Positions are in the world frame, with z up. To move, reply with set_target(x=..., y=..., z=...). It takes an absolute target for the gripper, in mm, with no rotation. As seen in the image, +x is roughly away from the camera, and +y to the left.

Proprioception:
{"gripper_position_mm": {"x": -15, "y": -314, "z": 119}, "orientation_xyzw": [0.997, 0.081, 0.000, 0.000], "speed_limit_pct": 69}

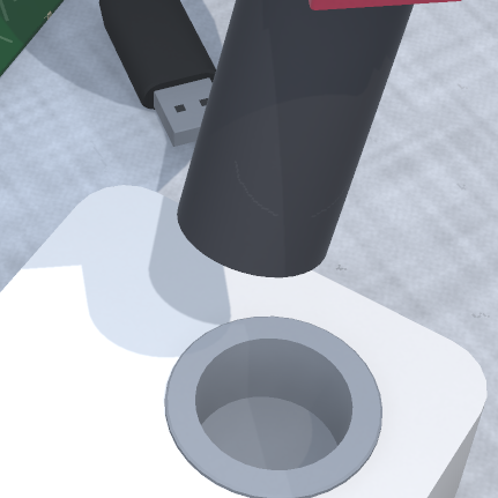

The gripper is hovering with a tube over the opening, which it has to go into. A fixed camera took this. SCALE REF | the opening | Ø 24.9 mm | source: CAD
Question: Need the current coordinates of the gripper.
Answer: {"x": -15, "y": -314, "z": 119}

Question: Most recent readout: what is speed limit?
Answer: 69%

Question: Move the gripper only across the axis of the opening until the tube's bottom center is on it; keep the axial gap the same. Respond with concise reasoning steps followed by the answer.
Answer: Now at {"x": -15, "y": -314, "z": 119}
Move by {"x": -2, "y": -6, "z": 0}
x: -15 - 2 = -17
y: -314 - 6 = -320
z: 119 + 0 = 119
Answer: set_target(x=-17, y=-320, z=119)

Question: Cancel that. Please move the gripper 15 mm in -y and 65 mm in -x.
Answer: set_target(x=-80, y=-329, z=119)
